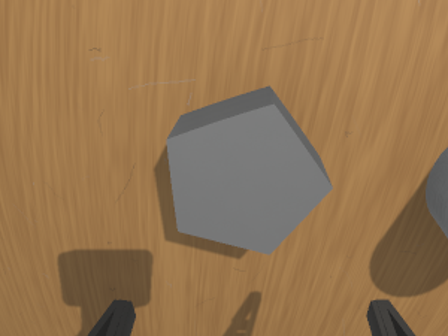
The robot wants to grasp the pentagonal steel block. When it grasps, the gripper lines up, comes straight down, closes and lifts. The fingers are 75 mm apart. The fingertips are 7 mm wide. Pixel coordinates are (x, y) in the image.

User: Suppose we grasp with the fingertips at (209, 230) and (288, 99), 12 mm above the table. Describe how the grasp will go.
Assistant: It's held firmly, and lifts cleanly.
